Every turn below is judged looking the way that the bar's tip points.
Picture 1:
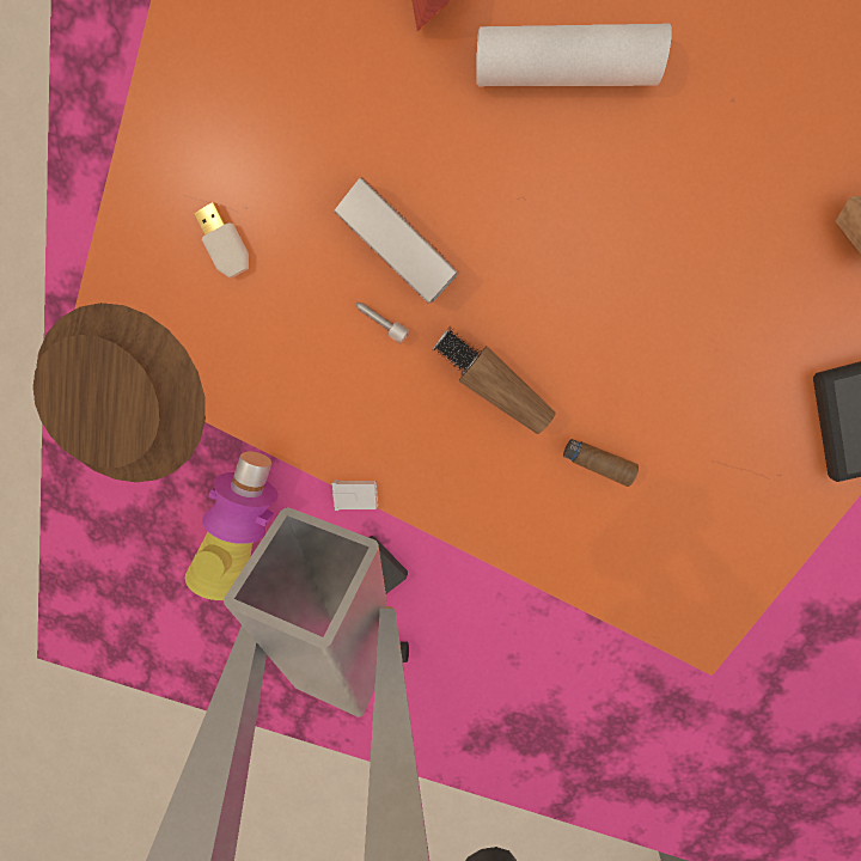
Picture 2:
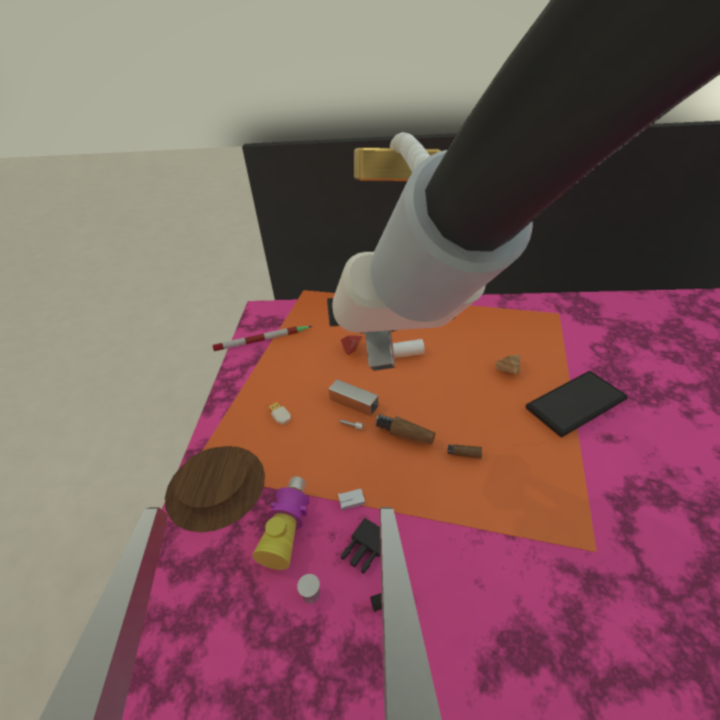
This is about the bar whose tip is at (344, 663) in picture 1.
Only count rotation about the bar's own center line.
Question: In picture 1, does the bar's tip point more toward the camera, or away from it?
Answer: Away

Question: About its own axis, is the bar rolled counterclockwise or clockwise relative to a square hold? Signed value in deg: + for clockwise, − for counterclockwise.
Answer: +22

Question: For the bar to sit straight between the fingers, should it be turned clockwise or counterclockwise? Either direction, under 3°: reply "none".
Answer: Counterclockwise
